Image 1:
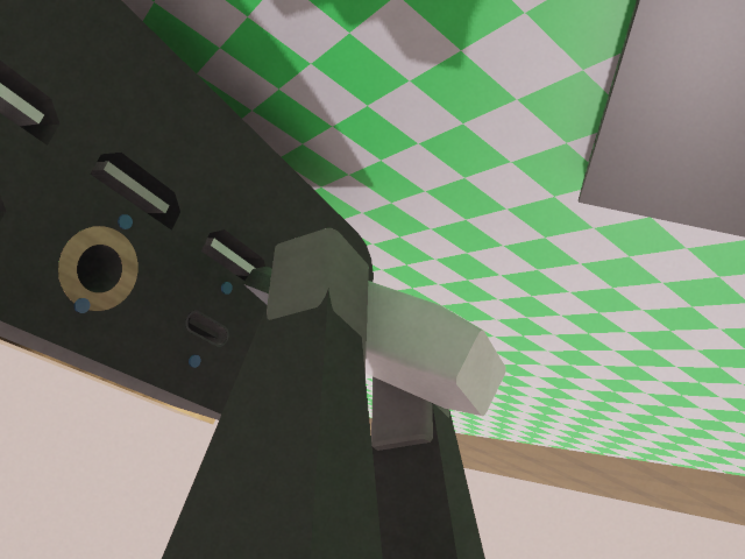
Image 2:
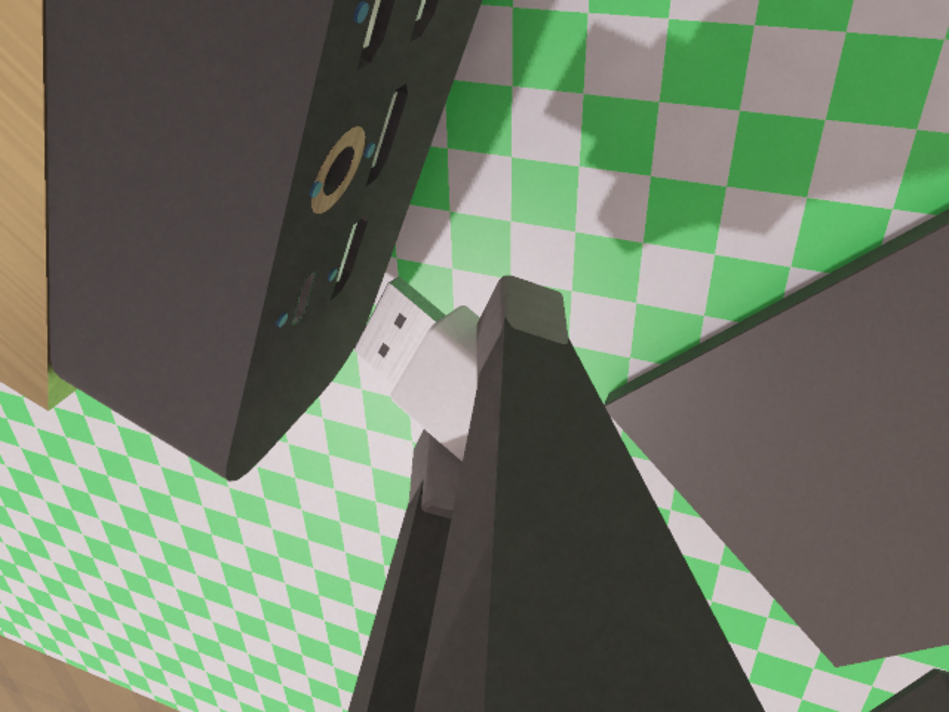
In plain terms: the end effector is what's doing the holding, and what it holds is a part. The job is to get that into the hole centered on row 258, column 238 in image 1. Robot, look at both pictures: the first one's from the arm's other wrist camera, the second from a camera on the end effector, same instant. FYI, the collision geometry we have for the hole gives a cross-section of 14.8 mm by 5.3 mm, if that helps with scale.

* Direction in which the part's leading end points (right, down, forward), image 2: [-0.76, -0.64, 0.14]
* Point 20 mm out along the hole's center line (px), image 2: (466, 324)
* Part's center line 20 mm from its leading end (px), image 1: (371, 331)
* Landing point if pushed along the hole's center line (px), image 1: (239, 288)
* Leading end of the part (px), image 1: (273, 293)
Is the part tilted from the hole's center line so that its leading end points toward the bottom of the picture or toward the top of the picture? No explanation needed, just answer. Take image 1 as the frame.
Up
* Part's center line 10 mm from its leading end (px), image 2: (430, 355)
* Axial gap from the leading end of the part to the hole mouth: 8.1 mm
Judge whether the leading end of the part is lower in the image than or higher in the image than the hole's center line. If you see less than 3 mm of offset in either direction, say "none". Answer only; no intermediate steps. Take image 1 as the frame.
Lower
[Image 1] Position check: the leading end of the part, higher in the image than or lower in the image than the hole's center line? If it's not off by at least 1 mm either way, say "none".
Lower
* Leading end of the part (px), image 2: (378, 311)
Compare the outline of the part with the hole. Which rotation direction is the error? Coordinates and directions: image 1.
Clockwise
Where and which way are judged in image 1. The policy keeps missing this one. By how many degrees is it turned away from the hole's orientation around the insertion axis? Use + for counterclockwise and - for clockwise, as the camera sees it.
-4°
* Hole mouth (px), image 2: (350, 256)
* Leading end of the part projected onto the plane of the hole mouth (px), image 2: (331, 283)
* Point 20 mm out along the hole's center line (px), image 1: (331, 266)
